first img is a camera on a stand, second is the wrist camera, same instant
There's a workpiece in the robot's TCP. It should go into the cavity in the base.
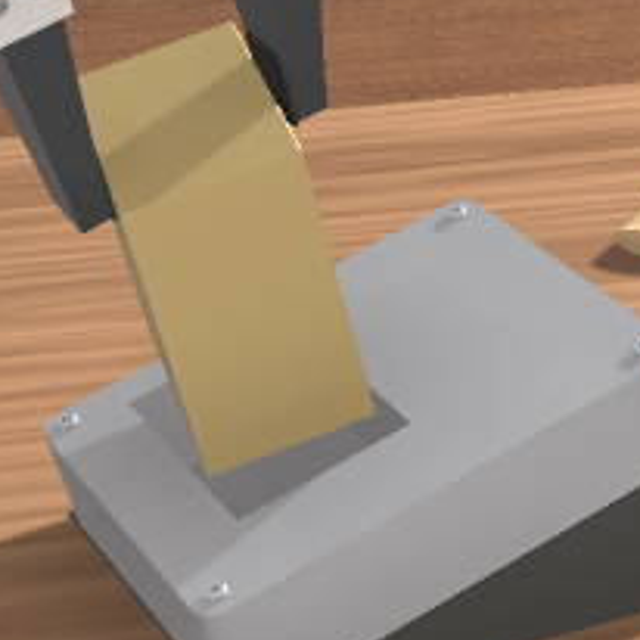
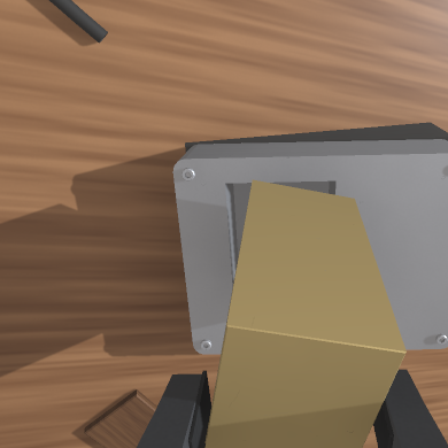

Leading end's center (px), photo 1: [259, 372]
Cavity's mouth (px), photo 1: [265, 412]
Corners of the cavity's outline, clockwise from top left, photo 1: [128, 403], [289, 316], [411, 423], [237, 521]
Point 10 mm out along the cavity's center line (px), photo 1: [251, 373]
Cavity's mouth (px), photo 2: [282, 248]
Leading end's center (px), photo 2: [289, 248]
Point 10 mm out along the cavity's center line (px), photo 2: [282, 261]
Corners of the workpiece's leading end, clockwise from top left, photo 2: [252, 179], [354, 198], [320, 307], [231, 293]
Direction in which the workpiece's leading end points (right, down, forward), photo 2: [0.00, -0.44, 0.90]
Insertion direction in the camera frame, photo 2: [-0.01, -0.33, 0.94]
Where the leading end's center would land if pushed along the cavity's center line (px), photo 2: [289, 240]
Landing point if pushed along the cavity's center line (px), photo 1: [268, 399]

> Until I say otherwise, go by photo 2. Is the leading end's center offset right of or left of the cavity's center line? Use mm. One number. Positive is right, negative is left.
2.7

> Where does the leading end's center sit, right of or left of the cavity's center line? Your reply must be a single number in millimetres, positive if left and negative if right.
-2.7

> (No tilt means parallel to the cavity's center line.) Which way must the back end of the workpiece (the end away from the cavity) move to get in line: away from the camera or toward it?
Toward it

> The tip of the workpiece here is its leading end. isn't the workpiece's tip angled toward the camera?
yes

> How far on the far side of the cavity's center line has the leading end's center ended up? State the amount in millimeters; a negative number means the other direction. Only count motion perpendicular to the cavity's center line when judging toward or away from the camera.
-3.6

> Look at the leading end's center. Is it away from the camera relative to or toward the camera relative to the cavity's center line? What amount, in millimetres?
Toward, 3.6 mm

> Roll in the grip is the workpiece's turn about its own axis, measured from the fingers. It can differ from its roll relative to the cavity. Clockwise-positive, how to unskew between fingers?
-12.5°

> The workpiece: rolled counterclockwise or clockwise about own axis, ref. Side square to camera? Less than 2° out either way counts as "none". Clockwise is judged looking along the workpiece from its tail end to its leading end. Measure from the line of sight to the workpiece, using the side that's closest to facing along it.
Clockwise

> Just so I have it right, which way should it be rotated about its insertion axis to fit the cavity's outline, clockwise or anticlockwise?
Anticlockwise

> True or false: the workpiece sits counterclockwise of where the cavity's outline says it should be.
False.

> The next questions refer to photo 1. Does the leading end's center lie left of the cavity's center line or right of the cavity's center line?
Right
